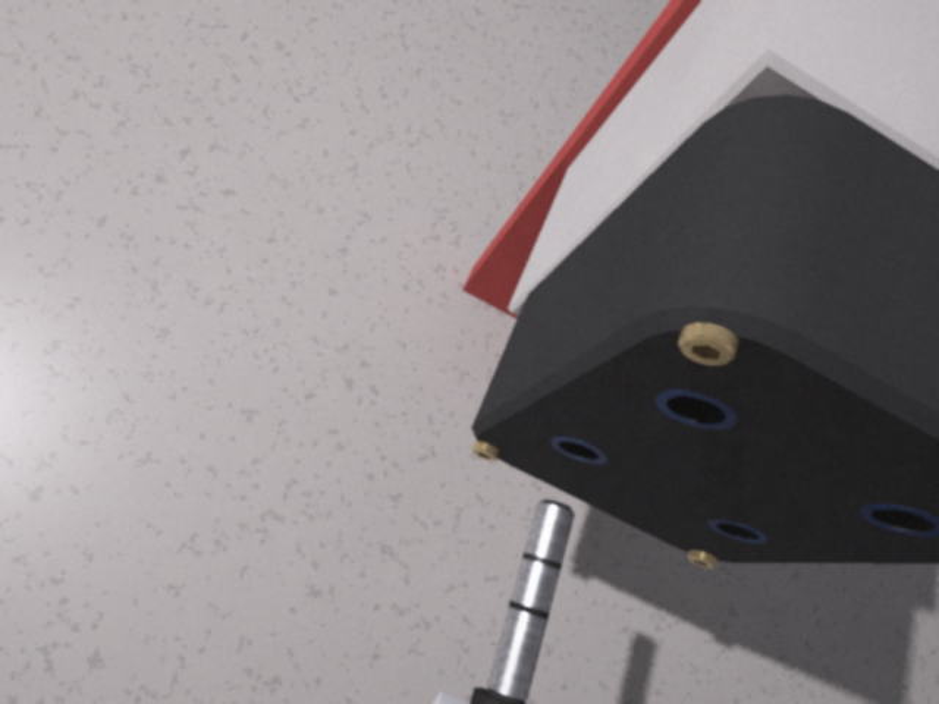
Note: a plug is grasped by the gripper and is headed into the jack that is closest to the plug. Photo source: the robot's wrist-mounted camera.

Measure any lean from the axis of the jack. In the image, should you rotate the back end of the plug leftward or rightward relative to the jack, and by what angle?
Leftward, 4°
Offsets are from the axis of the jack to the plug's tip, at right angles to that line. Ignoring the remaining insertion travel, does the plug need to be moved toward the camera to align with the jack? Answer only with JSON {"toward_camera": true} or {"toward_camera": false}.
{"toward_camera": true}
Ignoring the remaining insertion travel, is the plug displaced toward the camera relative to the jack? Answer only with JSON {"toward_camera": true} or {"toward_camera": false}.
{"toward_camera": false}
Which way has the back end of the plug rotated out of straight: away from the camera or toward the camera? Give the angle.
Away from the camera, 6°
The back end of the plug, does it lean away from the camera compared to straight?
Yes
